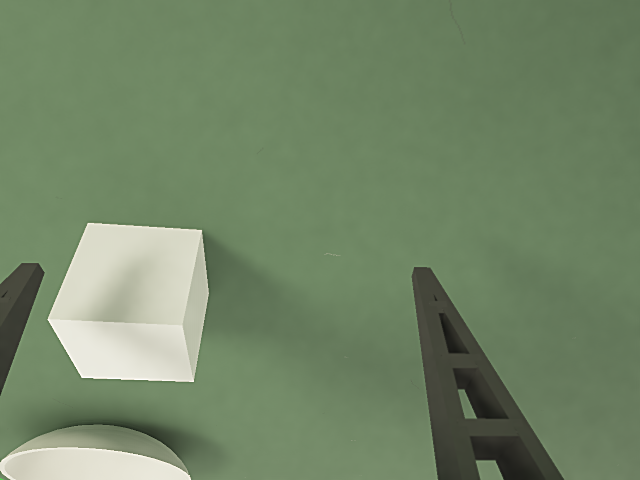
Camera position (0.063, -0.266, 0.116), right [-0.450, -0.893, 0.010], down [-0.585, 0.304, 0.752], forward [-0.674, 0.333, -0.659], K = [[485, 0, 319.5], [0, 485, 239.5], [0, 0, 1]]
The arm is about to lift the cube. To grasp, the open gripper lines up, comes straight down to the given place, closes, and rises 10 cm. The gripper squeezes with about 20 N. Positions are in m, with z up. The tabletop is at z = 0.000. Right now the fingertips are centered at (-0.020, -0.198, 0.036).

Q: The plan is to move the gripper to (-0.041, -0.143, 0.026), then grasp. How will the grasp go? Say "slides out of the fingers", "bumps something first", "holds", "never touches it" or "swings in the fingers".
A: holds
